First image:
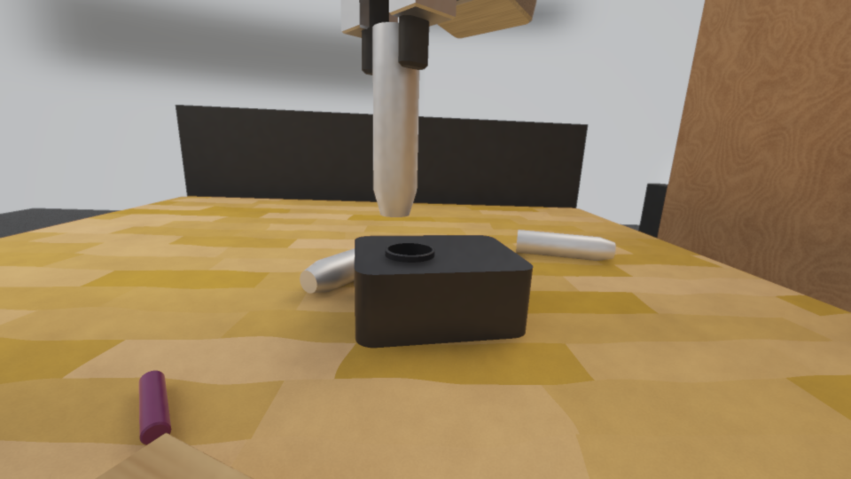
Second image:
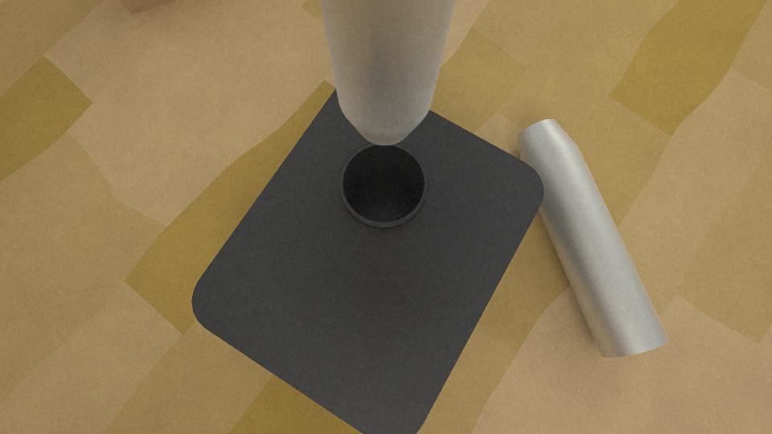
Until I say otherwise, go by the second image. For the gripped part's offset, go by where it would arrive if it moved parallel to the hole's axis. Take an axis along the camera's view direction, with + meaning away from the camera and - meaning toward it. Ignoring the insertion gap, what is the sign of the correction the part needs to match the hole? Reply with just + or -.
-

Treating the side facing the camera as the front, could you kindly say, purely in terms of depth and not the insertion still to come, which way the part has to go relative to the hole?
Toward the front

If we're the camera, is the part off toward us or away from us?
away from us
